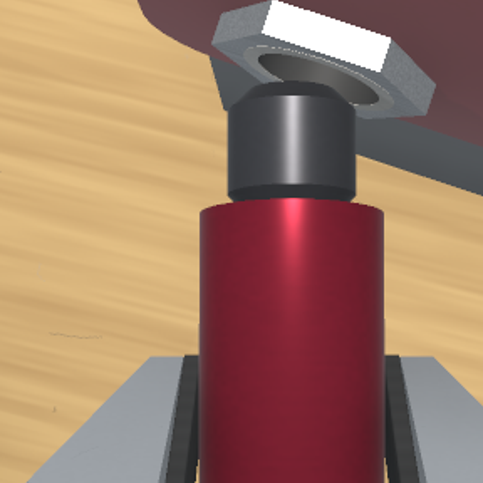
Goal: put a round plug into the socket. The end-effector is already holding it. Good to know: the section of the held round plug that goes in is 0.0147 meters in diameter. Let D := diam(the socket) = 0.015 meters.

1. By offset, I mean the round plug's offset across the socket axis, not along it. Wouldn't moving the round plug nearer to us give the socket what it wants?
No
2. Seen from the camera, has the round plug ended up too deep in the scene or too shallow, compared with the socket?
Too shallow
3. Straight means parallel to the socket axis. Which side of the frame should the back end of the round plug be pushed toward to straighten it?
Left
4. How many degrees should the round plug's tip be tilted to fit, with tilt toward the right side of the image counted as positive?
18°
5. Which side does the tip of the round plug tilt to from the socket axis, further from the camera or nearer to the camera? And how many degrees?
Further, 3°
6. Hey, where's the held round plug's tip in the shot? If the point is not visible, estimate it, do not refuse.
(291, 93)
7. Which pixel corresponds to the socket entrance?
(318, 79)
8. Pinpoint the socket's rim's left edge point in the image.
(258, 58)
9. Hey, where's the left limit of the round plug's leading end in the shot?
(246, 92)
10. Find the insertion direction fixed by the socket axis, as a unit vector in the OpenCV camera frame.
[0.32, -0.95, 0.00]
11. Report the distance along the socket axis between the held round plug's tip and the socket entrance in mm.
3 mm
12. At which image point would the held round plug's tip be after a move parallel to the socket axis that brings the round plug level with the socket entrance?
(300, 68)
